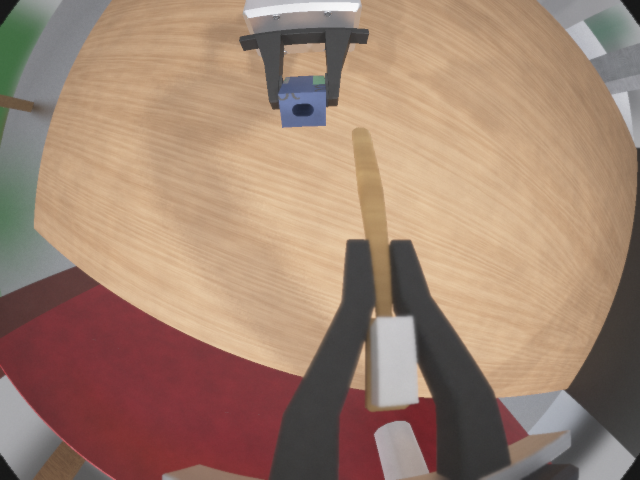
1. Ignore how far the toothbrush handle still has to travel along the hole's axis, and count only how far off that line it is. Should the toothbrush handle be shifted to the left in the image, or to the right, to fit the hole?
It should be shifted to the left.
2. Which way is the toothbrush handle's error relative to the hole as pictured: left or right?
Right
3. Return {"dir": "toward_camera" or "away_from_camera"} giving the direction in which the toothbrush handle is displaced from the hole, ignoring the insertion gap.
{"dir": "away_from_camera"}
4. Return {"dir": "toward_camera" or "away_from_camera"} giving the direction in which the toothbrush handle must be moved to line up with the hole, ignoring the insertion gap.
{"dir": "toward_camera"}
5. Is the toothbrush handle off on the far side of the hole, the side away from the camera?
Yes
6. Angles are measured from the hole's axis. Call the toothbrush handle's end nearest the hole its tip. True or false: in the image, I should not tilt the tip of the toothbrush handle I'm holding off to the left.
False
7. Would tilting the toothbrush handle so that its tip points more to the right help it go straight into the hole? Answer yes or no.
no
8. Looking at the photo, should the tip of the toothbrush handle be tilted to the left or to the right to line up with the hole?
To the left.
